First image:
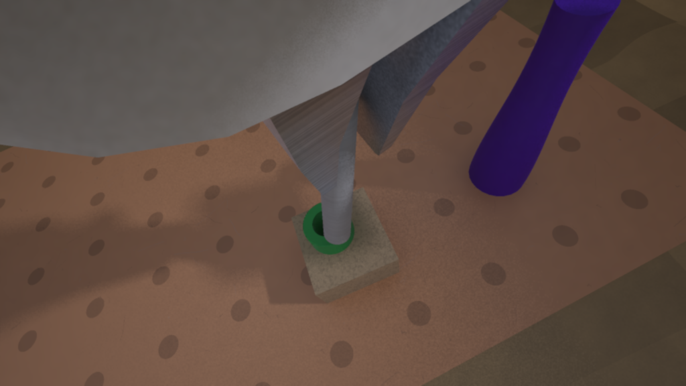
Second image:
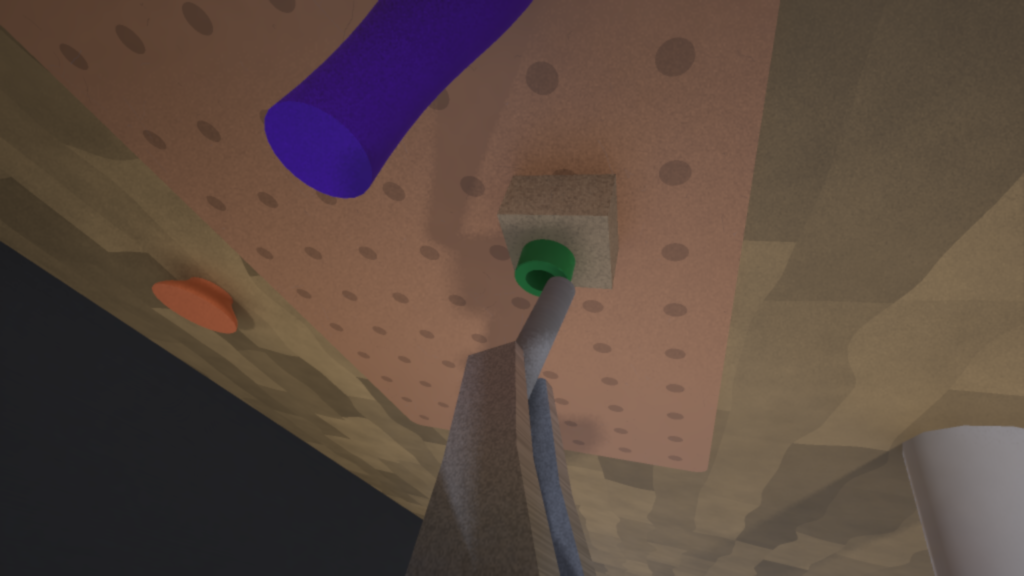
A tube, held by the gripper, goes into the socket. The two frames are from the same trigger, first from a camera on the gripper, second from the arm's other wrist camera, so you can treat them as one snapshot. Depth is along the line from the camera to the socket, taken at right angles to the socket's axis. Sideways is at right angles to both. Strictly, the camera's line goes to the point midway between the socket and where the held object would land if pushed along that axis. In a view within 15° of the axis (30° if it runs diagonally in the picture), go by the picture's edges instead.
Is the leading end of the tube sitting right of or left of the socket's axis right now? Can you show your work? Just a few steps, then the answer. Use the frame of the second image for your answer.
Leading end at (560, 288), socket at (541, 280)
Gap along the axis ≈ 5.8 mm
Pushed straight in, it lands at (563, 277)
Its miss has a component of 20.2 px right
Scale that way ≈ 2.6 px/mm
Offset = 20.2 / 2.6 = 7.8 mm
Answer: Right
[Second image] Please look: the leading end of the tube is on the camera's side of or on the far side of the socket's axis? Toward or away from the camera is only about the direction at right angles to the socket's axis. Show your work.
The second image: leading end at (560, 288), socket at (541, 280)
The first image: leading end at (337, 232), socket at (326, 222)
Let g be the gap along the axis, d the offset away from the second image's camera, and s the offset to the right in the second image
s ≈ 7.8 mm
In the second image it looks 0.8 mm out along the axis: 0.79 g + 0.61 d - 0.02 s = 0.8
In the first image it looks 1.9 mm across the axis (right is positive): -0.9 d - 0.43 s = 1.9
Solving: g = 5.7 mm, d = -5.8 mm
Answer: Camera's side
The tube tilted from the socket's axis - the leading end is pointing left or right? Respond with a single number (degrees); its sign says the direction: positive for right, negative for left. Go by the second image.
8
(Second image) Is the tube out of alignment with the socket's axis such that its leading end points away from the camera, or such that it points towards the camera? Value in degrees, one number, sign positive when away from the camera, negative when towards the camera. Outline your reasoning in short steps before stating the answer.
If it were straight, the tube would be seen about 52° from end-on
It's seen about 42° from end-on
Its back end leans 52 - 42 = 10° towards the camera, so its leading end points away from the camera
Answer: 10
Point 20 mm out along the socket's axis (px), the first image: (314, 202)
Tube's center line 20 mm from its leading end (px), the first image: (336, 205)
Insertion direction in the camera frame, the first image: [0.17, 0.48, 0.86]
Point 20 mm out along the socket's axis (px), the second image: (529, 322)
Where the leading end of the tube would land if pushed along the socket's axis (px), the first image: (339, 237)
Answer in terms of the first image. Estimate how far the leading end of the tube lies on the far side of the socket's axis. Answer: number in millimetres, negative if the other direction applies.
-9.5
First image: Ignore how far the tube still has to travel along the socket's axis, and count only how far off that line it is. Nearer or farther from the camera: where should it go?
farther
